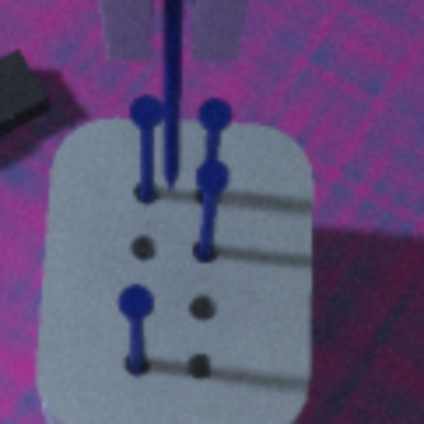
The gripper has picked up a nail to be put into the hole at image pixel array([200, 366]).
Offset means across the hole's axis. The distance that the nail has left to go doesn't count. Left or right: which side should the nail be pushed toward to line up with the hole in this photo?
right

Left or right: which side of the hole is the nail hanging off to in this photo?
left

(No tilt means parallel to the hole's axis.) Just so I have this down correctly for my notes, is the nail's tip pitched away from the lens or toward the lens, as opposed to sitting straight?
Toward

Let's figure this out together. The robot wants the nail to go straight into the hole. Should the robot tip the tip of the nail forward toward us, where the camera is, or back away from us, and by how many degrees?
Back away from us, 11 degrees.

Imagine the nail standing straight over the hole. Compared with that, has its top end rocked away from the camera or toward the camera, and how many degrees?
Away from the camera, 11 degrees.

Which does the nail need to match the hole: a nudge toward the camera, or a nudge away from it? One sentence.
It needs a nudge toward the camera.

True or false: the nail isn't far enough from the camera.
False

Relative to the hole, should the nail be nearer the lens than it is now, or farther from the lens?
Nearer
